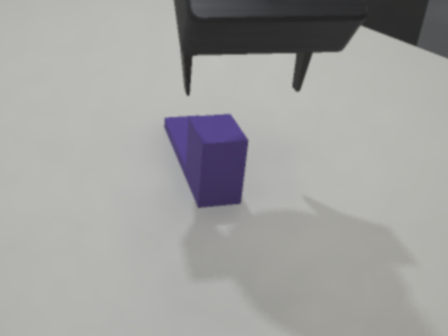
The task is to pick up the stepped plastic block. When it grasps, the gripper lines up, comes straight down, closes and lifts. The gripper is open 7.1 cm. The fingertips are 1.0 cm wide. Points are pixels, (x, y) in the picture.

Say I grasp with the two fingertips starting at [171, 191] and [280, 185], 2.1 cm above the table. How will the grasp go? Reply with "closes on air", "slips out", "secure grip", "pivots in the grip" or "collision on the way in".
closes on air
